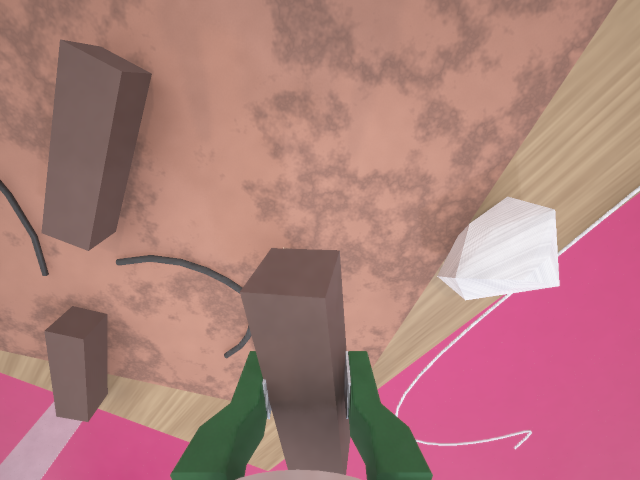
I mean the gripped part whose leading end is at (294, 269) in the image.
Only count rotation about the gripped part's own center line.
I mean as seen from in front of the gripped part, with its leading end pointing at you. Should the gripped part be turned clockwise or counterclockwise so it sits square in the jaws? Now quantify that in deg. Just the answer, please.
12° counterclockwise
